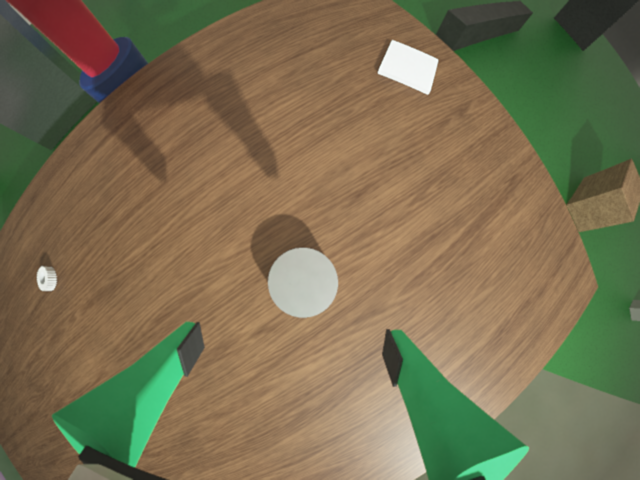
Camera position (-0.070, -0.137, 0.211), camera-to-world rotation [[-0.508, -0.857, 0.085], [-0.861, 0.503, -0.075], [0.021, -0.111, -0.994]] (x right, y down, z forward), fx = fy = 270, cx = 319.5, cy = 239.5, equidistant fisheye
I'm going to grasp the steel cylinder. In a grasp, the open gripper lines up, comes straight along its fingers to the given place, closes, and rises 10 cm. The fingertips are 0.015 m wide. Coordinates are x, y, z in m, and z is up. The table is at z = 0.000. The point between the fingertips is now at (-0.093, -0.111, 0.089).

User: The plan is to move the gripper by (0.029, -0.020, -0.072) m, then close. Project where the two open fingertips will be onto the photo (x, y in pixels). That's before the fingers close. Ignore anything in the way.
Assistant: (244, 264) and (362, 267)

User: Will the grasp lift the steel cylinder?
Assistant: Yes.

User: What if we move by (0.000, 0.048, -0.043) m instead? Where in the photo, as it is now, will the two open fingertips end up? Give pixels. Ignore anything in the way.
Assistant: (174, 349) and (300, 362)

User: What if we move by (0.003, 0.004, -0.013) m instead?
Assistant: (202, 327) and (367, 335)

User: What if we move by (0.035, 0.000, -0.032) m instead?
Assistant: (195, 271) and (339, 276)

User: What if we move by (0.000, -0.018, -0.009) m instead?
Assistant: (236, 316) and (408, 318)

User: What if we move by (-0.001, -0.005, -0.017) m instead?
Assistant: (222, 326) and (384, 330)

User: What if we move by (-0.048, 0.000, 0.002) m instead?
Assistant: (255, 417) and (425, 413)

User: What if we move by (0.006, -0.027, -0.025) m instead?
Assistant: (253, 293) and (407, 295)

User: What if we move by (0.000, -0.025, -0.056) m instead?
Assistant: (266, 299) and (394, 300)
